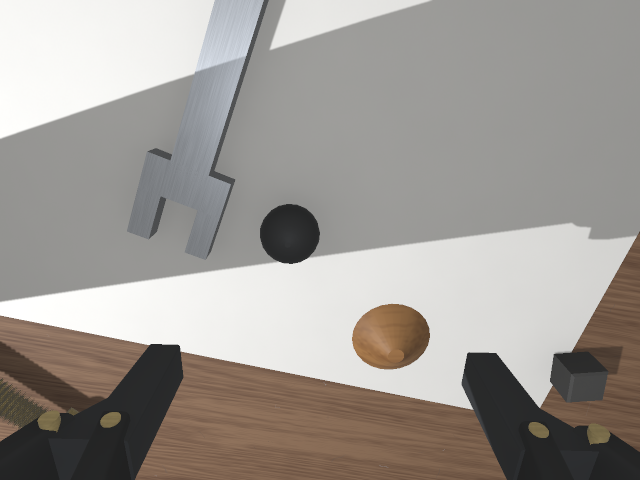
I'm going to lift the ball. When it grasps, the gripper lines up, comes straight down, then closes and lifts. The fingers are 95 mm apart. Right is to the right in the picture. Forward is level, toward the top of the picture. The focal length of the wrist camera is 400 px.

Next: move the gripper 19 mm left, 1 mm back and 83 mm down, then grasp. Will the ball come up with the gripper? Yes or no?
No

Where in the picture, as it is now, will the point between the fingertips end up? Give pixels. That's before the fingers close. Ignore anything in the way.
(286, 265)

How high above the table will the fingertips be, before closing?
17 mm

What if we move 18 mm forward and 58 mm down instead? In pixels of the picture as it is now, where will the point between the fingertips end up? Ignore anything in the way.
(322, 250)

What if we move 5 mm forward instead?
(323, 352)

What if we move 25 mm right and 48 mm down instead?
(378, 296)

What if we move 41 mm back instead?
(323, 455)

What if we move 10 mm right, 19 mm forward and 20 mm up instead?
(359, 356)

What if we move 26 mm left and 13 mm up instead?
(238, 393)

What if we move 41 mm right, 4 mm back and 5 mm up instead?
(447, 386)

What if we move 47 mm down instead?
(322, 296)
